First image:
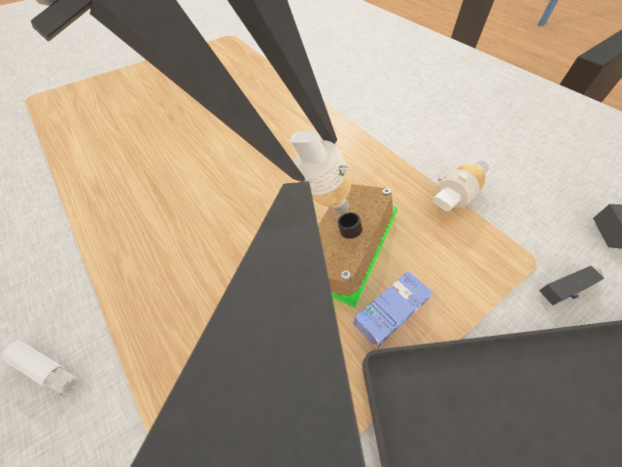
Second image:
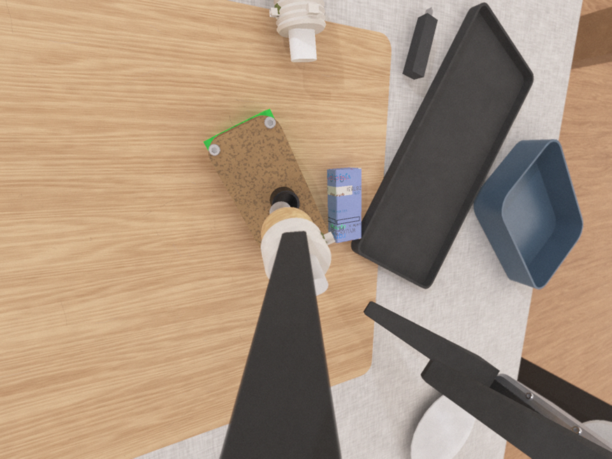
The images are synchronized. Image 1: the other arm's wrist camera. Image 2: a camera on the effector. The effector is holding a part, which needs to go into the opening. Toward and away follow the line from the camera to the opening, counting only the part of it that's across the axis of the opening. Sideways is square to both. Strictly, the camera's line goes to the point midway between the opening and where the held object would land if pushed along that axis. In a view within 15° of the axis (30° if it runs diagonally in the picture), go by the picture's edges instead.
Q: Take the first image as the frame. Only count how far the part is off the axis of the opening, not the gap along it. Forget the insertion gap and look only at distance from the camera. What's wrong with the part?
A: Too far from the camera.
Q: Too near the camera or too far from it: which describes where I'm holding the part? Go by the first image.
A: Too far from it.
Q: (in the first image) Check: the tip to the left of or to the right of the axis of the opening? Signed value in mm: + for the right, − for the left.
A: -3.3
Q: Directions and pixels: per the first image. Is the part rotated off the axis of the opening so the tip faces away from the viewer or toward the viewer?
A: Away
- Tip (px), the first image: (341, 207)
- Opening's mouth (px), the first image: (348, 220)
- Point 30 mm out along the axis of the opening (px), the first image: (341, 190)
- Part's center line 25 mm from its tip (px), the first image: (330, 187)
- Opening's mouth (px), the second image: (286, 204)
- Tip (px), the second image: (280, 210)
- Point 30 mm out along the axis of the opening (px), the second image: (294, 219)
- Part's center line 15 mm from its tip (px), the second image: (284, 223)
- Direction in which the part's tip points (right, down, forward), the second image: [-0.22, -0.52, 0.82]
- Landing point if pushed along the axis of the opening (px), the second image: (277, 205)
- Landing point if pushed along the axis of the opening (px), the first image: (343, 217)
